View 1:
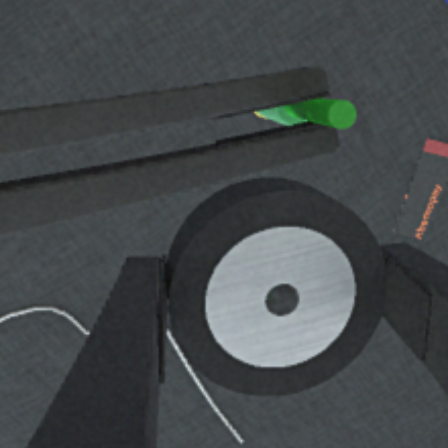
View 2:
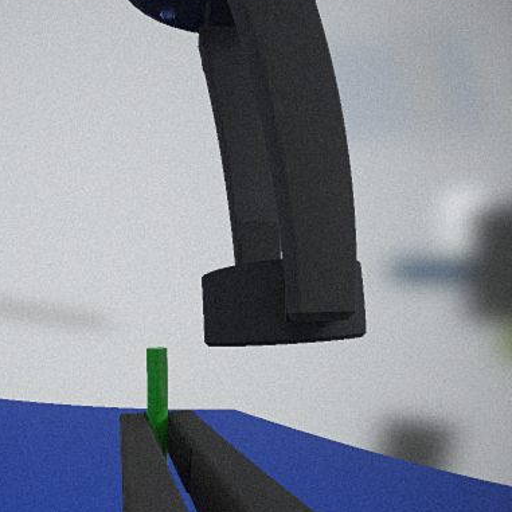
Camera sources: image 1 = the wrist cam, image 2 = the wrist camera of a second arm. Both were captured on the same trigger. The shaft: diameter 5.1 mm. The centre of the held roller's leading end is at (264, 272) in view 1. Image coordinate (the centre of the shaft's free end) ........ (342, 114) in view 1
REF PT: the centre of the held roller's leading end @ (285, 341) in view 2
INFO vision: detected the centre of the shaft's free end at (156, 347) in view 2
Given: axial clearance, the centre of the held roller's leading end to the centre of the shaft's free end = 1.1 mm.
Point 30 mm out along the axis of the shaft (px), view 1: (407, 125)
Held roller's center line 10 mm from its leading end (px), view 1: (276, 291)
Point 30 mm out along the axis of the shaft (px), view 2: (151, 225)
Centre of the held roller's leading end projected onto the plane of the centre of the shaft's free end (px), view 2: (285, 347)
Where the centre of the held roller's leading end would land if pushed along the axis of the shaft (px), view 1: (263, 270)

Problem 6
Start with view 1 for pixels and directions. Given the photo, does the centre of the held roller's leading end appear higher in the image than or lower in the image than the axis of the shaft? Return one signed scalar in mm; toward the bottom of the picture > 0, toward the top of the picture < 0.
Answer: 27.8

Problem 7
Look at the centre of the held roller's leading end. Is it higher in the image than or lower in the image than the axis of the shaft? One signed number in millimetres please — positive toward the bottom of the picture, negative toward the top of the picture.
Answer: 27.8

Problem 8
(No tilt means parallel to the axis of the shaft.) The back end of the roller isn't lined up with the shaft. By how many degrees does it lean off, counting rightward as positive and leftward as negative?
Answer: +3°

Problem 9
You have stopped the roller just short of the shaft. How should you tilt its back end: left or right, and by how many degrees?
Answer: Left, 3°

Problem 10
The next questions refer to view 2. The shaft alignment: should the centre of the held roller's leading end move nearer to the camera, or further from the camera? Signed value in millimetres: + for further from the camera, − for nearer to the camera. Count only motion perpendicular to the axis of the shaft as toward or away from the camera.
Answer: 10.5
